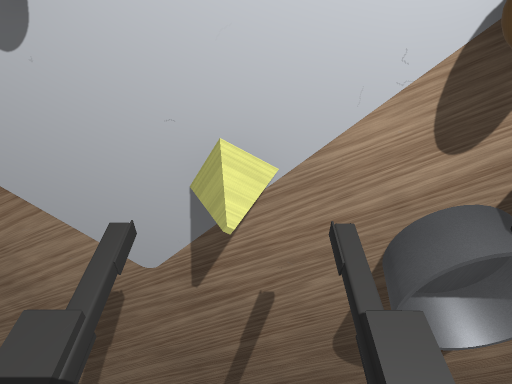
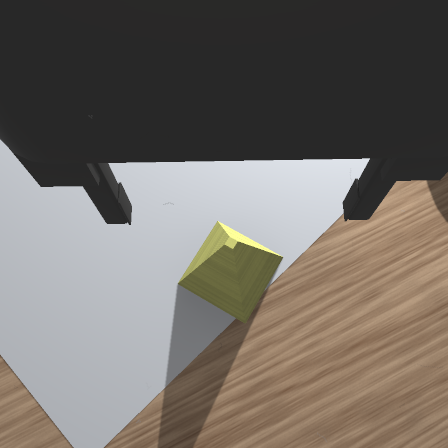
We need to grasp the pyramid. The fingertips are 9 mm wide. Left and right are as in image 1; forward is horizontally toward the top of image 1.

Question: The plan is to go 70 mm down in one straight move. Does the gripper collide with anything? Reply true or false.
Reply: true
